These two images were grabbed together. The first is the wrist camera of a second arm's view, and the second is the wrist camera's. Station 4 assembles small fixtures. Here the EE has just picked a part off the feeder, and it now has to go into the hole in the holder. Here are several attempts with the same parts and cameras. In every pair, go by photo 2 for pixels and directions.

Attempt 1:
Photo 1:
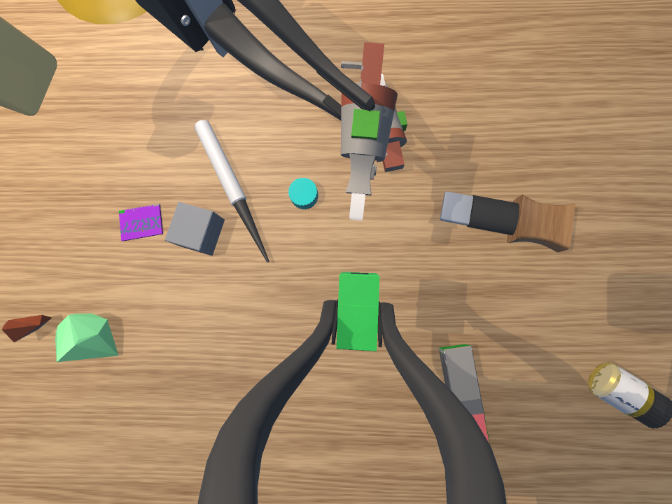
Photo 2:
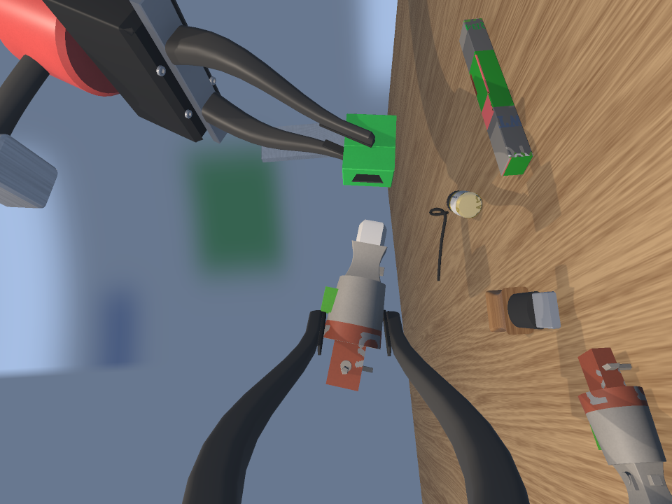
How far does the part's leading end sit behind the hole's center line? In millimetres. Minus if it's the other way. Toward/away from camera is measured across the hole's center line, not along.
-2.5
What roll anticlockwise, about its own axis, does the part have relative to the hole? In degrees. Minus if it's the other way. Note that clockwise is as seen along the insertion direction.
0
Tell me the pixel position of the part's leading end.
x=373, y=222
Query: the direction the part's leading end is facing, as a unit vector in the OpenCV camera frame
[0.20, -0.95, 0.22]

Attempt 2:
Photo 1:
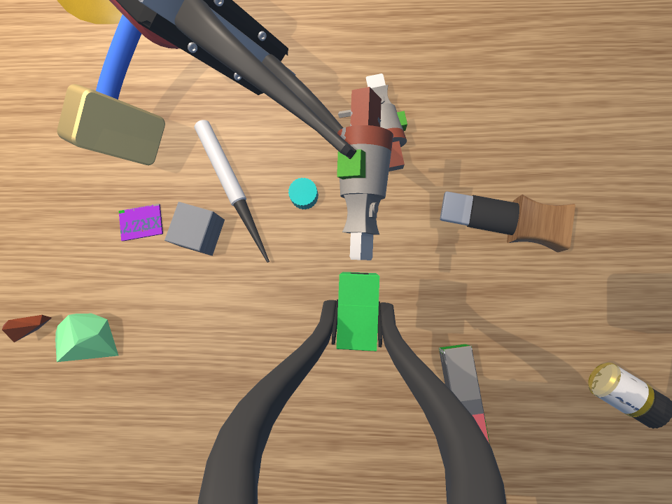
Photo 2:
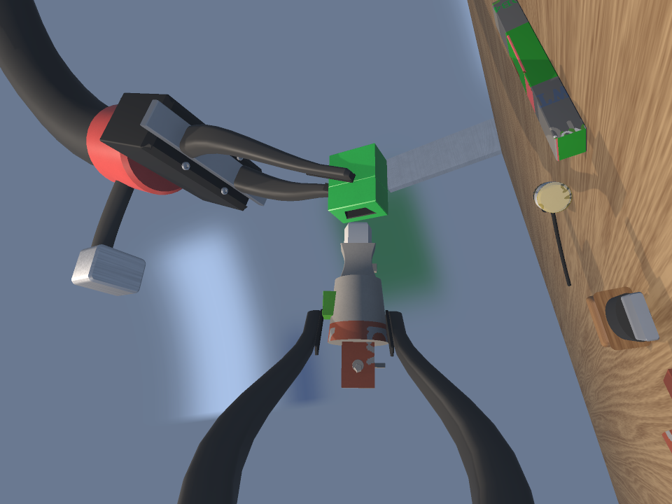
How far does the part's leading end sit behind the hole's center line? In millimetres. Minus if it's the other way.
0.2
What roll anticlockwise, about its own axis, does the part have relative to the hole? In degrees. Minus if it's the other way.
-25
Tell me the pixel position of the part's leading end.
x=358, y=224
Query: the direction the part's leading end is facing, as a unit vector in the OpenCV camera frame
[0.02, -0.94, 0.34]

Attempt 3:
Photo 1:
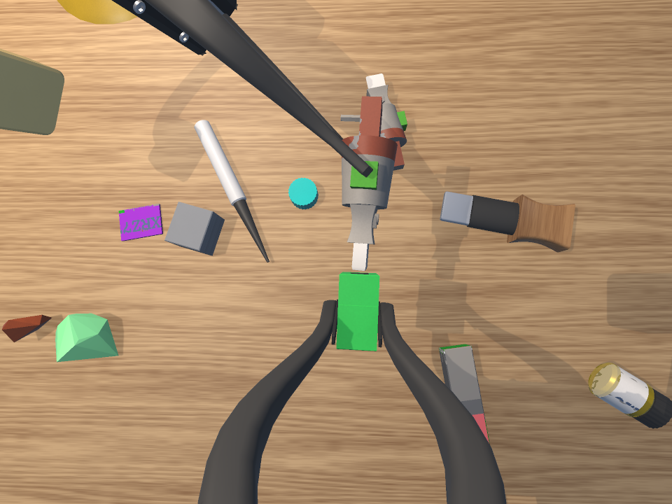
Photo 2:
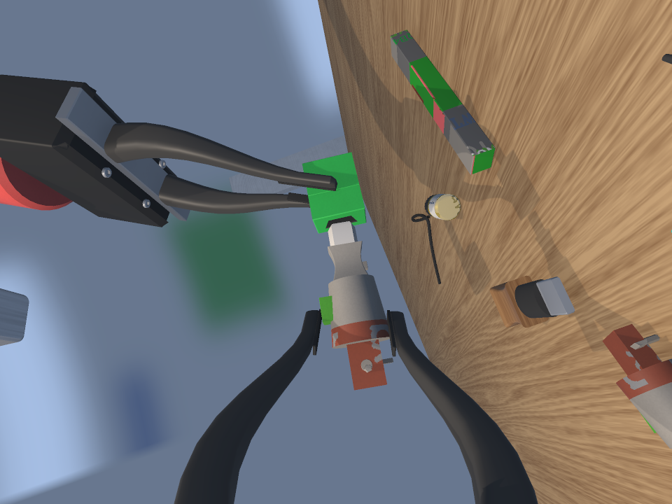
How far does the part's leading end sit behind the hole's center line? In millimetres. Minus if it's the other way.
-0.1
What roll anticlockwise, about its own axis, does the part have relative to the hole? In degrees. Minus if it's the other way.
-4
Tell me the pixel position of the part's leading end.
x=340, y=224
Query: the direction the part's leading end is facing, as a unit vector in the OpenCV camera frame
[-0.16, -0.94, 0.31]

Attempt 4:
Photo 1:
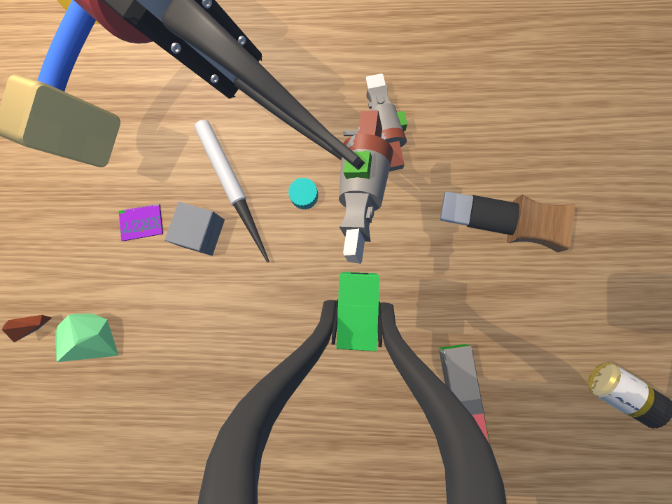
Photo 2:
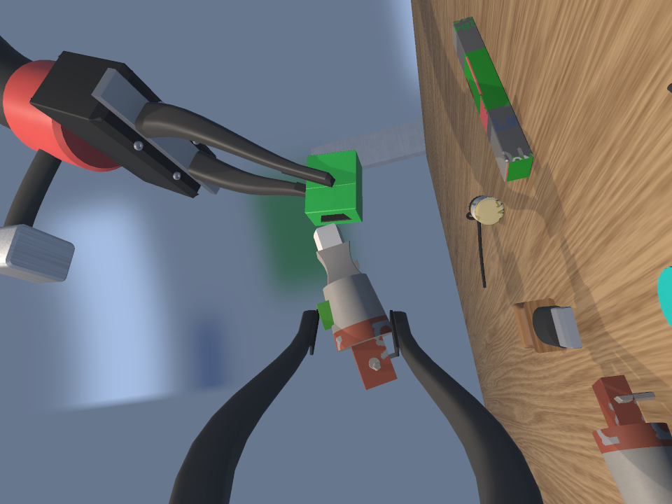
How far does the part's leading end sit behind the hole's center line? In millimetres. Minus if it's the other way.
-2.5
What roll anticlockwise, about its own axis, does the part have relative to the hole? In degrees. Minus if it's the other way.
-13
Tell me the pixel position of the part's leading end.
x=325, y=227
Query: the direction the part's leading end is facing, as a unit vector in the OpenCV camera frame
[-0.32, -0.90, 0.29]

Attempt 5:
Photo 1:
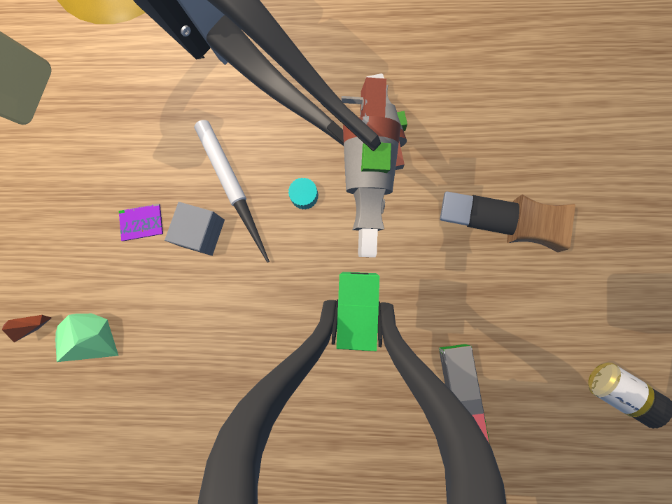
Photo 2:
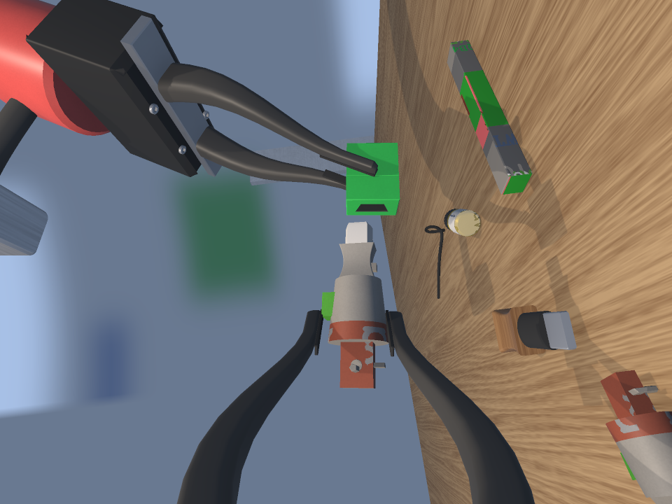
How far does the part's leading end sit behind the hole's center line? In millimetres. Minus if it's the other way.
2.6
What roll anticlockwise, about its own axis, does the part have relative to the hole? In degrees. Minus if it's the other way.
9
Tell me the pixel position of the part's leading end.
x=358, y=224
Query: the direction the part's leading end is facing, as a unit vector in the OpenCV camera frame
[0.02, -0.94, 0.34]
